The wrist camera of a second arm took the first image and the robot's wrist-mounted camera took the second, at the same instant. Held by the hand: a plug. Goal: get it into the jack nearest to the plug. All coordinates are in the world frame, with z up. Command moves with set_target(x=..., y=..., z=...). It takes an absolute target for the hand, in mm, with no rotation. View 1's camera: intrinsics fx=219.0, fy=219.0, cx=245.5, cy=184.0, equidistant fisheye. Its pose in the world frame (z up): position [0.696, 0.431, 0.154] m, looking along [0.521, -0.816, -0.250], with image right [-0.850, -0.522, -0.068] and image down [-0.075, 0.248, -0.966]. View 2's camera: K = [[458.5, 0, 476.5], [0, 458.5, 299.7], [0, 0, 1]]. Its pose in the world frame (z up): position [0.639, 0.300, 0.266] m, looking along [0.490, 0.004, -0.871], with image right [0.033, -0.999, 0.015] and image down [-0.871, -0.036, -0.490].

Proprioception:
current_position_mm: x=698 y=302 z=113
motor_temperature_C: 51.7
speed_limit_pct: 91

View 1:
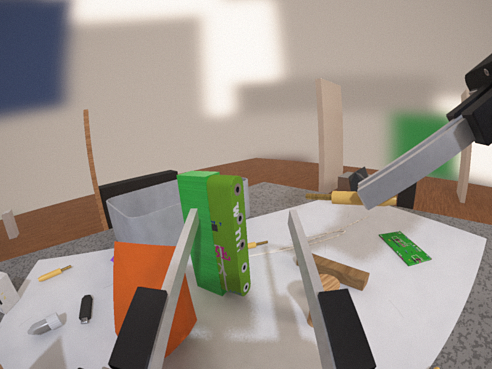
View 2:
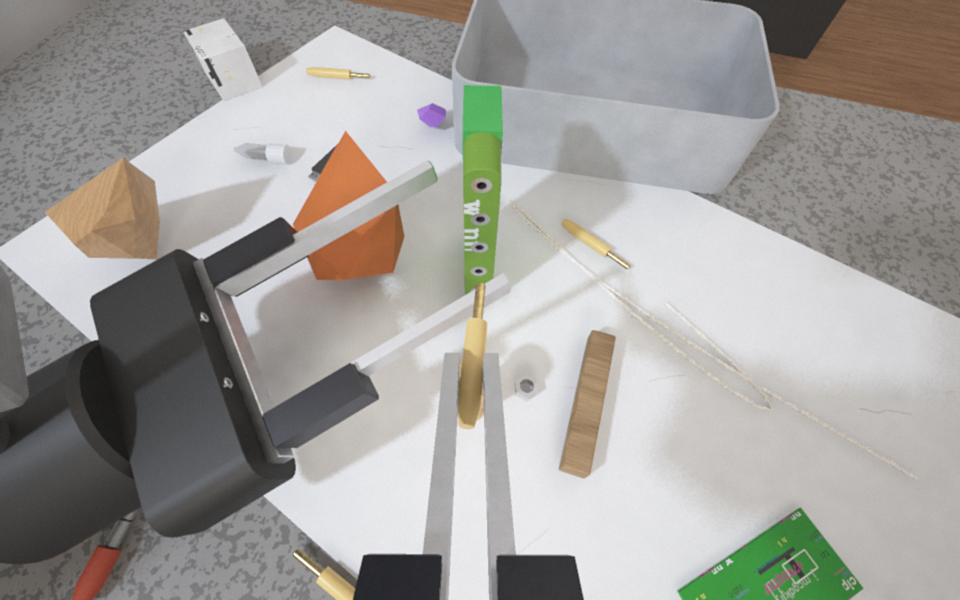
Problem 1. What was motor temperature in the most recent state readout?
51.7 C
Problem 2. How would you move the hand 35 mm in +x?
set_target(x=733, y=302, z=113)
